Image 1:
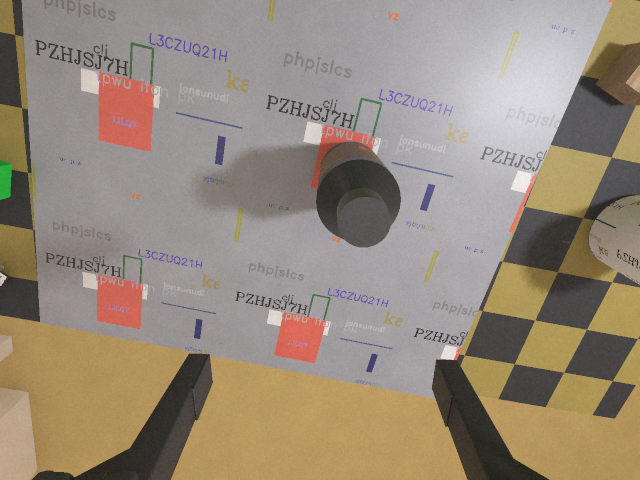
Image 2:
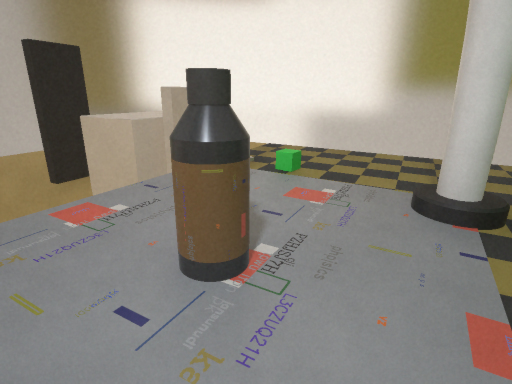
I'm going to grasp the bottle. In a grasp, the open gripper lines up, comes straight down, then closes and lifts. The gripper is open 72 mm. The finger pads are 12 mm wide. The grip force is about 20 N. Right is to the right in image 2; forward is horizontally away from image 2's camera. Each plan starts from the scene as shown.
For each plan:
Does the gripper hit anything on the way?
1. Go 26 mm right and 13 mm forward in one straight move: No
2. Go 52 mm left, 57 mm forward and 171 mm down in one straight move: No
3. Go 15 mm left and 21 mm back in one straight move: No
